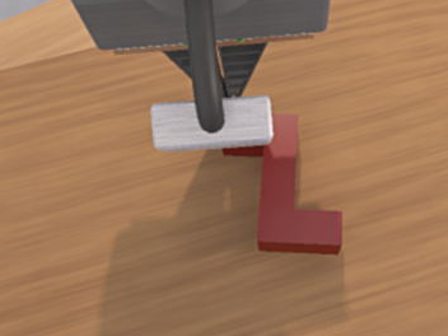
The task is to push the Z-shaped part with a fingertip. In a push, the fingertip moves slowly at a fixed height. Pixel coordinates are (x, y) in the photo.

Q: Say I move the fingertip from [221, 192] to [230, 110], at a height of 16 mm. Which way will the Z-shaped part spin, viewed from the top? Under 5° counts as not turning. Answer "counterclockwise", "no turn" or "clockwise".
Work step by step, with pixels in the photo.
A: In the photo, it goes mostly up.
The center of mass is at [279, 181].
The push's line passes left of the center of mass.
Pushing up, left of the center of mass, turns it clockwise.
Answer: clockwise
